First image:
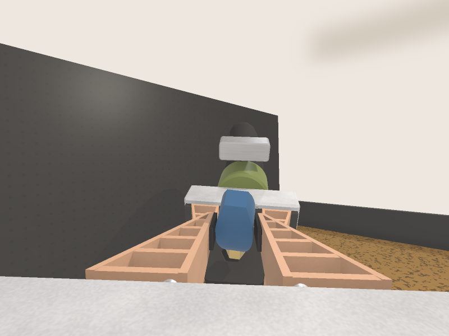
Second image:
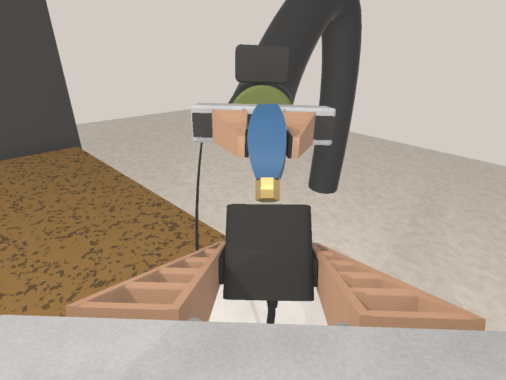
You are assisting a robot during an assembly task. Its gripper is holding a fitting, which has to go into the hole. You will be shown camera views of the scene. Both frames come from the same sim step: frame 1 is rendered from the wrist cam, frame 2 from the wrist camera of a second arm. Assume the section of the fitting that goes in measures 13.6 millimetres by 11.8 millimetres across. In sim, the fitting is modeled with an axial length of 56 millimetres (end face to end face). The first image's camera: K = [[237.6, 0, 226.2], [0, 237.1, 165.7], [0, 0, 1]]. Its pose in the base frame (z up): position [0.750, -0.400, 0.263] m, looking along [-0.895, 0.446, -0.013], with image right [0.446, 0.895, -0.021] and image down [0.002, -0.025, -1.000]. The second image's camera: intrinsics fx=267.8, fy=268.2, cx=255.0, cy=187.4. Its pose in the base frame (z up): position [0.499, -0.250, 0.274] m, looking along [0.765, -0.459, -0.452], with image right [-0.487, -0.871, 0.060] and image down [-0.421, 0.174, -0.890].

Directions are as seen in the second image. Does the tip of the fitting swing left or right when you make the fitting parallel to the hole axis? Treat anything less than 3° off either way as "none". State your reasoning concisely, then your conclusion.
Tip at [267, 200]
50 mm back along its center line: [267, 118]
If it were straight, that would be at [267, 118]
The difference has a component of 0.0 px left
At about 1.68 px/mm, that's 0.0 / 1.68 = 0.0 mm
Its rear end leans asin(0.0 / 50) = 0° that way
Answer: none

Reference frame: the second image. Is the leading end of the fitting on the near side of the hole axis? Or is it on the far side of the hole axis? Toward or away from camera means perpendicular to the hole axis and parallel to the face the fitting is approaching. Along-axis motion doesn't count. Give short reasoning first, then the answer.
The second image: tip at [267, 200], hole at [272, 211]
The first image: tip at [235, 251], hole at [232, 251]
Let g be the gap along the axis, d the offset away from the second image's camera, and s the offset to the right in the second image
s ≈ -2.5 mm
In the second image it looks 5.8 mm out along the axis: 0.99 g - 0.16 d = 5.8
In the first image it looks 0.4 mm out along the axis: 0.47 g - 0.88 d + 0.09 s = 0.4
Solving: g = 6.3 mm, d = 2.6 mm
Answer: Far side

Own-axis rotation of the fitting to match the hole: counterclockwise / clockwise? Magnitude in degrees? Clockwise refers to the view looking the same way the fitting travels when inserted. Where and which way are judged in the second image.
4° counterclockwise

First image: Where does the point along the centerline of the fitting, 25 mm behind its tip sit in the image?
[235, 230]

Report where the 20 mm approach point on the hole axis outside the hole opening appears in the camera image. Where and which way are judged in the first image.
[232, 236]

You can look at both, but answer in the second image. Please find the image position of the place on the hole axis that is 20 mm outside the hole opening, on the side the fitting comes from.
[272, 175]

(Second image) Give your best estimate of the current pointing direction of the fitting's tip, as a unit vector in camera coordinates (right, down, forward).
[-0.01, 0.97, -0.24]

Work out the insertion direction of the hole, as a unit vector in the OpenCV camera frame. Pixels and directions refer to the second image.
[-0.01, 0.97, -0.24]

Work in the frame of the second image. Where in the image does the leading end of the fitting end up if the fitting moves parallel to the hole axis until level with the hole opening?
[267, 211]

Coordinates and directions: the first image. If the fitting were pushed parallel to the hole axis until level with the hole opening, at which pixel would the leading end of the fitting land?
[235, 255]

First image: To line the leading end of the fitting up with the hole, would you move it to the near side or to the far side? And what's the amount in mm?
2.9 mm to the far side

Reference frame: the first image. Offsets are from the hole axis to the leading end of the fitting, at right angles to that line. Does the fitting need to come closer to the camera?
No.
